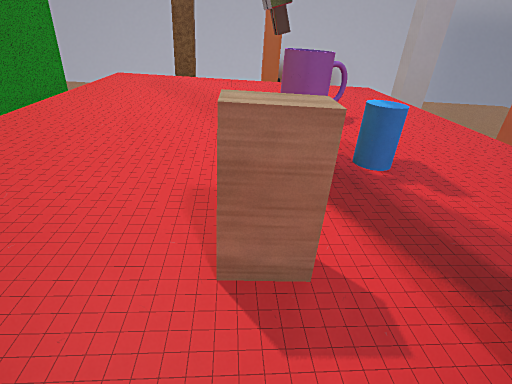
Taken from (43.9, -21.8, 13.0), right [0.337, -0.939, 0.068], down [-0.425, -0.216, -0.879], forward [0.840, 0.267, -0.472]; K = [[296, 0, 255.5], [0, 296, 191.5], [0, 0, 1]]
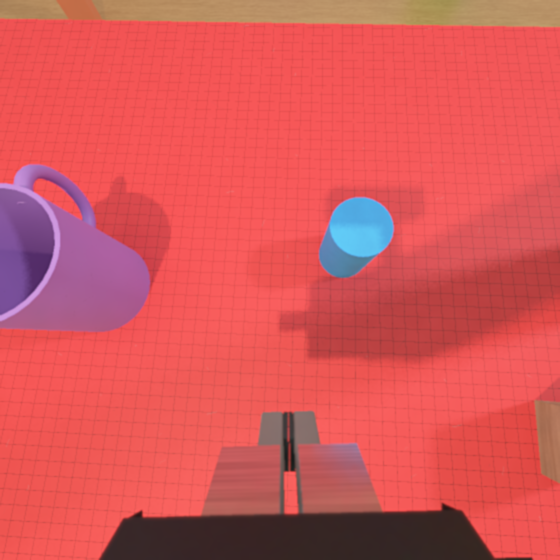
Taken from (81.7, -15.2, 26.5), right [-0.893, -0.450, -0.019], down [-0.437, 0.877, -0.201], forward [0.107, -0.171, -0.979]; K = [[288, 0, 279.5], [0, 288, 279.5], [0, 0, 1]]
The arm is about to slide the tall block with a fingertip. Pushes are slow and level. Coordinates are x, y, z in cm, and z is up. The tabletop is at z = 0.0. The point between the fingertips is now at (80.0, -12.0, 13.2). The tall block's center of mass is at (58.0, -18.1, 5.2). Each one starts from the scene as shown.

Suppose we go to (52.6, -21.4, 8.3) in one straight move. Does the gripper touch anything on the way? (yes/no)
yes

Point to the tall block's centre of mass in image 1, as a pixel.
(269, 193)

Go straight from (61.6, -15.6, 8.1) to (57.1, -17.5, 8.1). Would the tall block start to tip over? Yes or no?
Yes
